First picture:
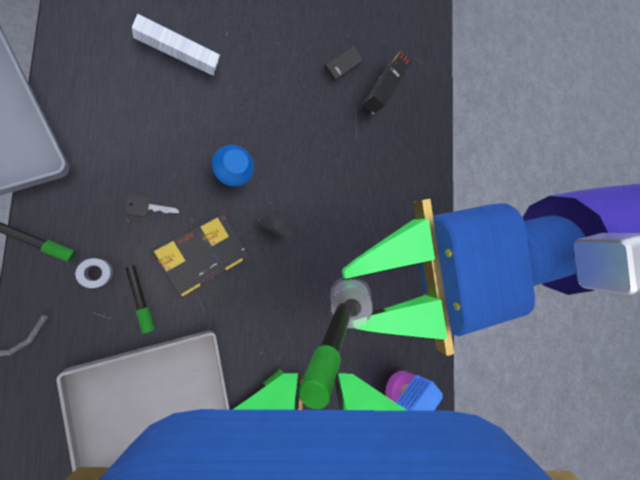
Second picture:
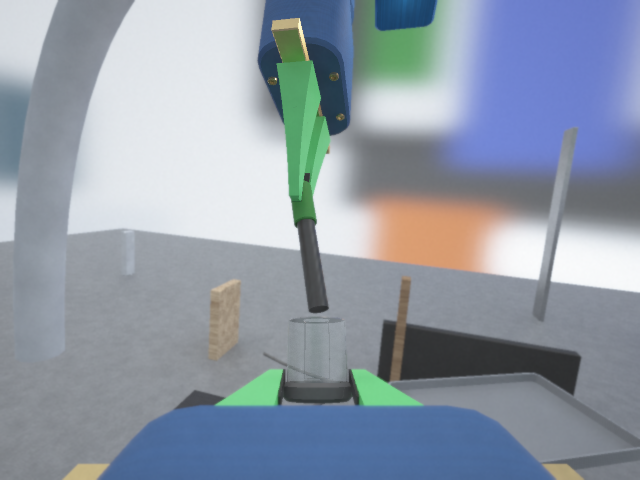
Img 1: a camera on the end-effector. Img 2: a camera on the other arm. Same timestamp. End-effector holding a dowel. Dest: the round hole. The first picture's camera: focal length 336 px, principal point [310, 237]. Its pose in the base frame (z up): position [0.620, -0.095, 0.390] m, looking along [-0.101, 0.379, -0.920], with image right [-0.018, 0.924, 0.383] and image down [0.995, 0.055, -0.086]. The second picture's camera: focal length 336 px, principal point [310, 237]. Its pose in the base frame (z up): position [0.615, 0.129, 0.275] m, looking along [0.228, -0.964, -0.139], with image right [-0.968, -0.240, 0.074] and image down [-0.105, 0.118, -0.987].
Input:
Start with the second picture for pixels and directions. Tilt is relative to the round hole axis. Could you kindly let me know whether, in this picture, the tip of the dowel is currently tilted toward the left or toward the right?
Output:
The tip is tilted toward the right.
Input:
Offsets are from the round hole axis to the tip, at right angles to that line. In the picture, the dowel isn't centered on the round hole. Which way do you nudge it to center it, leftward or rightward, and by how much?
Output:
Leftward, 0.8 mm
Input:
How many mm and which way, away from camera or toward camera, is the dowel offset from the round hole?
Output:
4.2 mm away from the camera.
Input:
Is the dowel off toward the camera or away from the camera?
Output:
away from the camera
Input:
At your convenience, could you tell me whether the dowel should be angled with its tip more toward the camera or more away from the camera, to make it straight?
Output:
Away
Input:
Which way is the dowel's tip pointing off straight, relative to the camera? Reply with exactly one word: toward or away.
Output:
toward
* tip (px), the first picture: [344, 310]
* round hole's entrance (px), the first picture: [351, 308]
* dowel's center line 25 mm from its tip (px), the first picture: [335, 333]
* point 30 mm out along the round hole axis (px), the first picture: [353, 326]
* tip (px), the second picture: [318, 309]
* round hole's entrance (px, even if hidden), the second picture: [316, 320]
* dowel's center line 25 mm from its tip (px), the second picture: [311, 258]
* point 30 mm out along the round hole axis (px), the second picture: [316, 251]
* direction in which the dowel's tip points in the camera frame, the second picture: [0.13, 0.84, -0.53]
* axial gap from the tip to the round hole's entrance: 5.0 mm
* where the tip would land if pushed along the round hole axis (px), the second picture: [318, 321]
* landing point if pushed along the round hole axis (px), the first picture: [343, 307]
